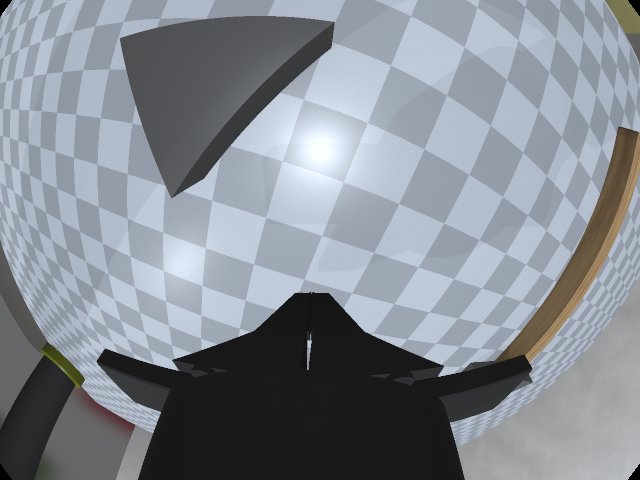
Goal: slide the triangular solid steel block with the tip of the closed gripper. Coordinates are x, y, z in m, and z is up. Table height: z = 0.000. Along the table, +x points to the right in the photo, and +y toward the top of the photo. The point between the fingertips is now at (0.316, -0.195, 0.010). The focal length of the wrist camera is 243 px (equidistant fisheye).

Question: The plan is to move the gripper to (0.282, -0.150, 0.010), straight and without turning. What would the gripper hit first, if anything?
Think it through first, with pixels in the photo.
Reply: Path of the gripper's tip: (312, 296) to (202, 175)
Height above the table: 0.010 m to 0.010 m
After 0.049 m, a finger hits the triangular solid steel block at (171, 197).
Answer: The triangular solid steel block

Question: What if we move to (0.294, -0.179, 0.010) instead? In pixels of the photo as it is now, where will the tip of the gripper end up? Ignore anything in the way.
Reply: (247, 258)

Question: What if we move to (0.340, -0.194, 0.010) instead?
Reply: (378, 292)
